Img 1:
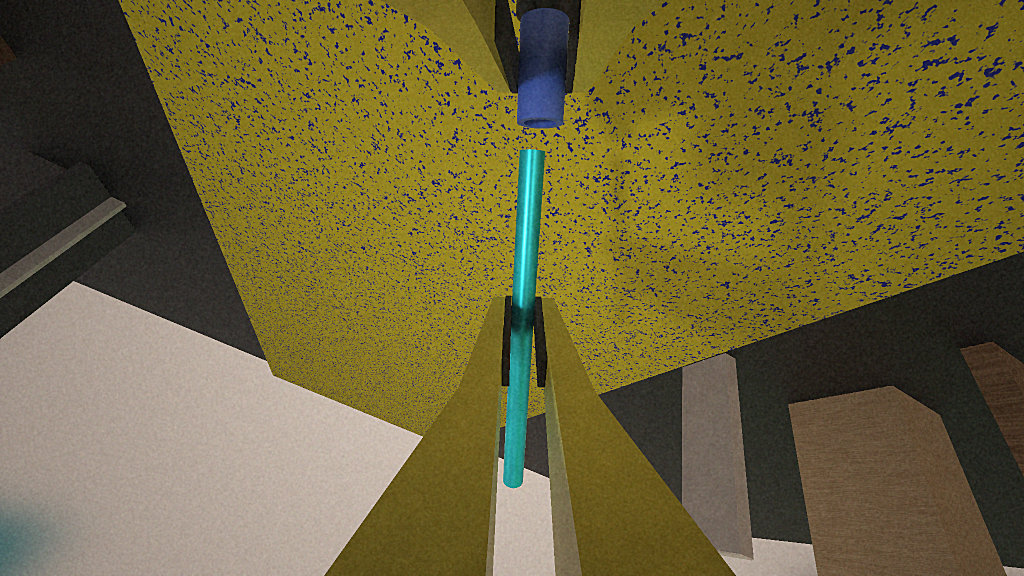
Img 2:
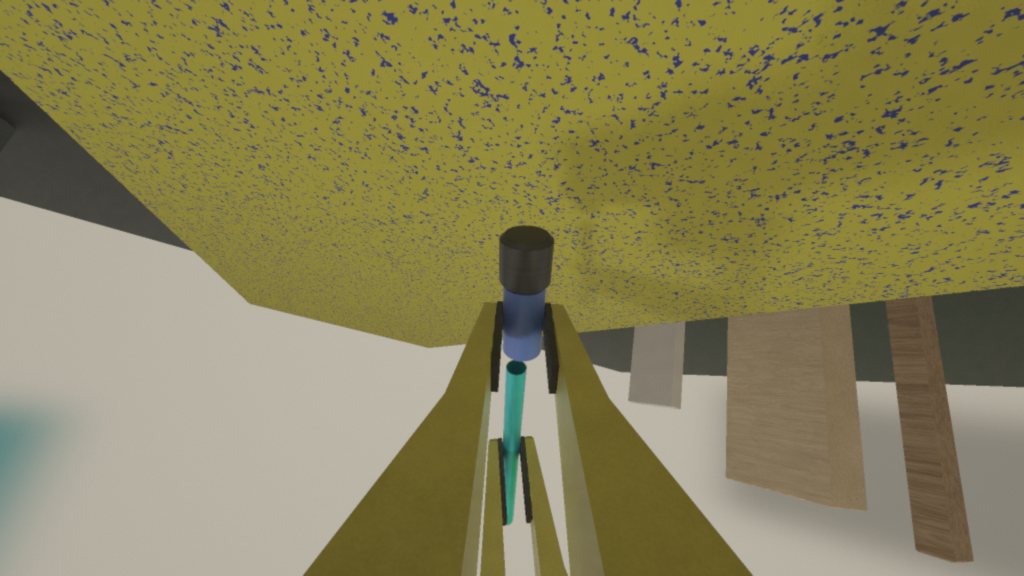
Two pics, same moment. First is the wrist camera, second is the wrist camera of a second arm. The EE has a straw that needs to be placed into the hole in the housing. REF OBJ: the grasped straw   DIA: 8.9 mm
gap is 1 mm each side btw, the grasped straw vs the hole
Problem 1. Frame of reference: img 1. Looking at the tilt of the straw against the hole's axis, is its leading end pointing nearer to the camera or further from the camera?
Nearer

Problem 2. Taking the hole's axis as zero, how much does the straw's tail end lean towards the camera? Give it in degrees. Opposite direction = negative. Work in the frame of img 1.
-3

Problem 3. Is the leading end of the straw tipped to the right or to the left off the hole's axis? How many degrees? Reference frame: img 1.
Right, 1 degree

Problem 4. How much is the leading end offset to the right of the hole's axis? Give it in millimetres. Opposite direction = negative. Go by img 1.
-2.1

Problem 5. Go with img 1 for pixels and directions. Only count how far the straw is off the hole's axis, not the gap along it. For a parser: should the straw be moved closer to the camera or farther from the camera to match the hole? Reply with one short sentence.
It should be moved farther from the camera.

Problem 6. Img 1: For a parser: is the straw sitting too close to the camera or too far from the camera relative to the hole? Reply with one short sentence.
It is too close to the camera.
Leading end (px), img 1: [532, 151]
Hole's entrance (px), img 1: [539, 123]
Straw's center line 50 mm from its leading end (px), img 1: [524, 290]
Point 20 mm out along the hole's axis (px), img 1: [537, 183]
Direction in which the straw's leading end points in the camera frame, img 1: [0.05, -0.97, -0.25]
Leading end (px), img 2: [516, 367]
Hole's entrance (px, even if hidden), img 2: [521, 348]
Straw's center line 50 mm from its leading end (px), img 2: [511, 437]
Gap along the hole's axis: 9.3 mm
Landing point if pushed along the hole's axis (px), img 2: [516, 350]
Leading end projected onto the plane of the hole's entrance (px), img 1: [533, 122]

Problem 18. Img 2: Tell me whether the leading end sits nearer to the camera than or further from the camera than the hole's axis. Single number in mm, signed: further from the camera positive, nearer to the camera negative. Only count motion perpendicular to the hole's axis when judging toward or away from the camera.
-1.6

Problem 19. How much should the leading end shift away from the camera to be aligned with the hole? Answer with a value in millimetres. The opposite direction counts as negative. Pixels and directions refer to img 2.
1.6
